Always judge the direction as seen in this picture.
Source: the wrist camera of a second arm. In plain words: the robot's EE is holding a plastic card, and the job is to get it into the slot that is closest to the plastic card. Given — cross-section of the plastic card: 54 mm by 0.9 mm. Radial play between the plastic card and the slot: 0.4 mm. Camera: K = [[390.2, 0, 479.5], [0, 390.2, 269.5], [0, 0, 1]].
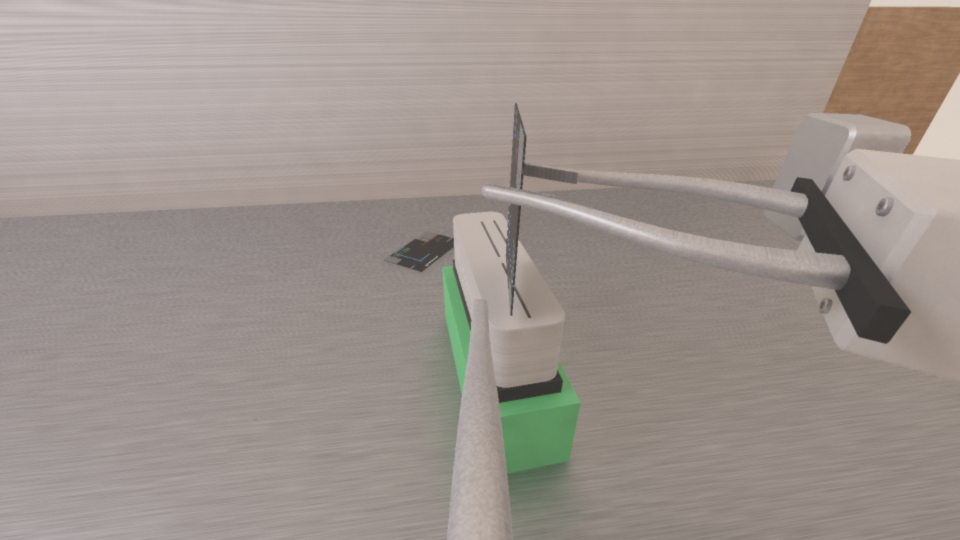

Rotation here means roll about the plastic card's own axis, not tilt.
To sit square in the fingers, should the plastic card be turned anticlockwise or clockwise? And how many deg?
clockwise, 26.0 degrees
